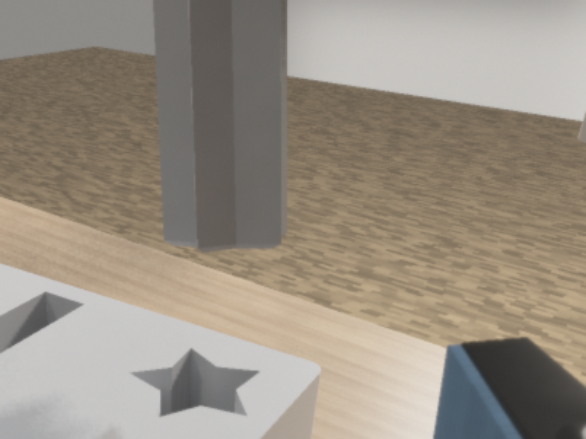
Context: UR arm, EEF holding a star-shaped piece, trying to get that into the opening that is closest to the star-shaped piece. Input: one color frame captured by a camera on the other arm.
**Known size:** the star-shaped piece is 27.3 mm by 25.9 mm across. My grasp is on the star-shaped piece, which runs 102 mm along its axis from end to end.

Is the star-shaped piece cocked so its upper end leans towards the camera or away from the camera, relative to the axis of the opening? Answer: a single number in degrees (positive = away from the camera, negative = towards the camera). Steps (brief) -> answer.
If it were straight, the star-shaped piece would be seen about 68° from end-on
It's seen about 82° from end-on
Its upper end leans 82 - 68 = 14° away from the camera, so its tip points towards the camera
So: 14

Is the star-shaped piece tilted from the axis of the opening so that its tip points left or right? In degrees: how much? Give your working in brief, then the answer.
Tip at [229, 244]
30 mm back along its center line: [226, 96]
If it were straight, that would be at [239, 98]
The difference has a component of 12.6 px left
At about 5.07 px/mm, that's 12.6 / 5.07 = 2.5 mm
Its upper end leans asin(2.5 / 30) = 5° that way, so its tip points right
So: Right, 5°

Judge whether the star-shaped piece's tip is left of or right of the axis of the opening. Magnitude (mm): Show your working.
Tip at [229, 244], opening at [197, 383]
Gap along the axis ≈ 28.9 mm
Pushed straight in, it lands at [221, 361]
Its miss has a component of 23.4 px right
Scale that way ≈ 4.41 px/mm
Offset = 23.4 / 4.41 = 5.3 mm
So: Right, 5.3 mm

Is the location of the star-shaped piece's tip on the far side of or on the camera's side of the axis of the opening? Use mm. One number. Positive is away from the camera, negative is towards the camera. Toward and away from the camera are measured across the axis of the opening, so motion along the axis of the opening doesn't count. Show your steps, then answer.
Tip at [229, 244], opening at [197, 383]
Gap along the axis ≈ 28.9 mm
Pushed straight in, it lands at [221, 361]
Its miss has a component of 23.8 px away from the camera
Scale that way ≈ 2.3 px/mm
Offset = 23.8 / 2.3 = 10.3 mm
So: 10.3

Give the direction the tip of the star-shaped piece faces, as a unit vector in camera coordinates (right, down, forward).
[0.04, 0.96, 0.27]

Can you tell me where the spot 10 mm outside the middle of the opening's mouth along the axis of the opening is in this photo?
[199, 344]

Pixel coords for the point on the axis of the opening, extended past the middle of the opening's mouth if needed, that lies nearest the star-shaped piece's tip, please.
[202, 262]
